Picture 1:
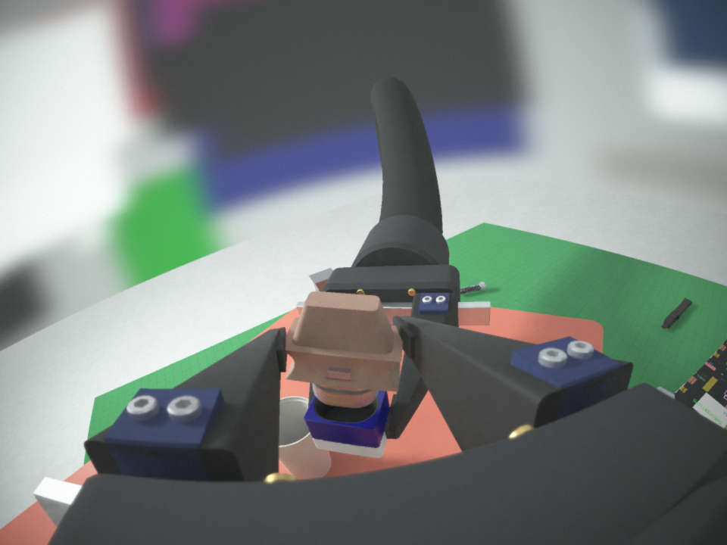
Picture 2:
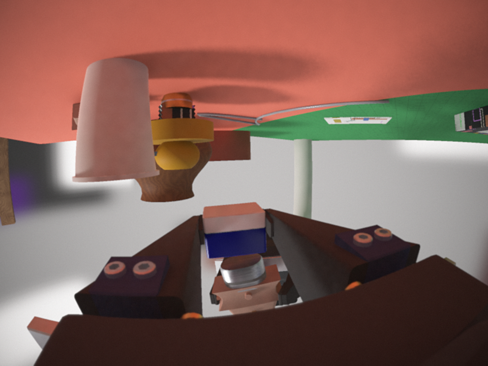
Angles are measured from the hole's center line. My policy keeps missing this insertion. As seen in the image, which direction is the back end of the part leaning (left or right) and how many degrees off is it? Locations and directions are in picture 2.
Right, 9.7 degrees

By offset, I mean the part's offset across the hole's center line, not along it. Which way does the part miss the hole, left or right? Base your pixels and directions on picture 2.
right

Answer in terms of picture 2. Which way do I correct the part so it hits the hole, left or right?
left

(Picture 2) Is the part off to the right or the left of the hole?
It's off to the right.

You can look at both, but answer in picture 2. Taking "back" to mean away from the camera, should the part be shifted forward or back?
forward

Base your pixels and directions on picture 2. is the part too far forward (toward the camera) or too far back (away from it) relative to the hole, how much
too far back, 2 mm

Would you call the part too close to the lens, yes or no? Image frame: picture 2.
No
